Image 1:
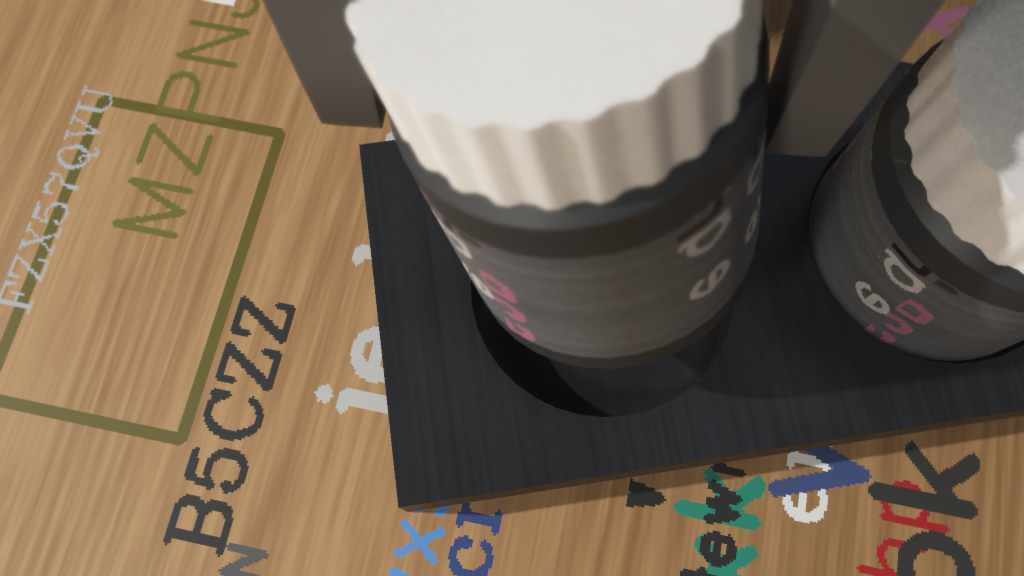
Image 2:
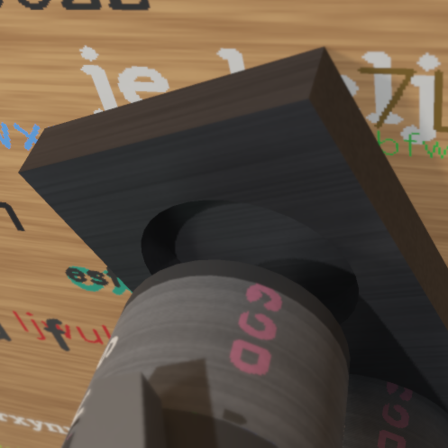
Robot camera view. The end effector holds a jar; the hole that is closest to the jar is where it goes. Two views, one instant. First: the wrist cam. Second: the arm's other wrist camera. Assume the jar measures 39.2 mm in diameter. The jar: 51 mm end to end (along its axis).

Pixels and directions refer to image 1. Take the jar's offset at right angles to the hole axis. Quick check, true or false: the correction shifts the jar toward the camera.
True
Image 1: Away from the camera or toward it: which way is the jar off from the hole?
away
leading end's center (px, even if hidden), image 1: (611, 243)
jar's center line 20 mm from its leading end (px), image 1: (592, 161)
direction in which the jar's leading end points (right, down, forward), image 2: [0.21, -0.55, 0.81]
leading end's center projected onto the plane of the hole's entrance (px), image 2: (254, 275)
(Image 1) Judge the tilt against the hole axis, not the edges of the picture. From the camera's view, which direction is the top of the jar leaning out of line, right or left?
Left
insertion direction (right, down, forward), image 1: [0.00, 0.31, 0.95]
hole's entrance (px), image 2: (246, 275)
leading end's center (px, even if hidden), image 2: (234, 342)
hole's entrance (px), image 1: (602, 285)
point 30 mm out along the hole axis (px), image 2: (199, 426)
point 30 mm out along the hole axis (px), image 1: (625, 210)
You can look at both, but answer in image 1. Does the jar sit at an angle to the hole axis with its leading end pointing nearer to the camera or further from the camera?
nearer
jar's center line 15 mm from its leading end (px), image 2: (216, 411)
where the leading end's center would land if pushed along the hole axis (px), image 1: (602, 275)
